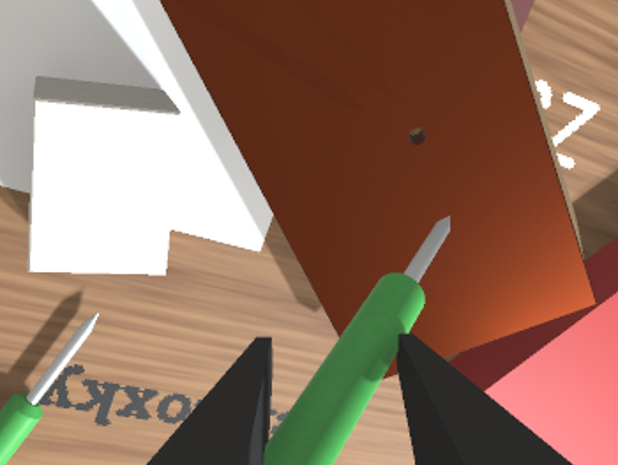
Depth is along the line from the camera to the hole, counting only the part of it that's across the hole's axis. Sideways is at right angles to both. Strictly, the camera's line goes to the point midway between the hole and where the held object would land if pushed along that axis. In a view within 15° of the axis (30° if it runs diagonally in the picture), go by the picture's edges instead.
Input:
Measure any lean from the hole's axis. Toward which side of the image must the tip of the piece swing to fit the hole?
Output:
Left

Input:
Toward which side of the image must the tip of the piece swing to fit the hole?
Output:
Left

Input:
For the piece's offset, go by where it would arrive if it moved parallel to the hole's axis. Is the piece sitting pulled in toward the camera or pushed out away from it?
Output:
Pushed out away from the camera, 12 mm.

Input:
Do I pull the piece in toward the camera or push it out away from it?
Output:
Pull it in toward the camera, 12 mm.

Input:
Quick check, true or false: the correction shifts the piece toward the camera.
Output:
True
